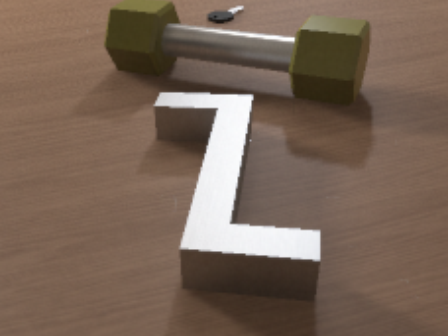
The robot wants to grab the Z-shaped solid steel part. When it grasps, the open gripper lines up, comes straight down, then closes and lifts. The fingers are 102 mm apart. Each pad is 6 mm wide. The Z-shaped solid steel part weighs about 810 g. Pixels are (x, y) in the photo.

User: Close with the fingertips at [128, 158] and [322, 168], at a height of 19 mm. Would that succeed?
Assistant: Yes
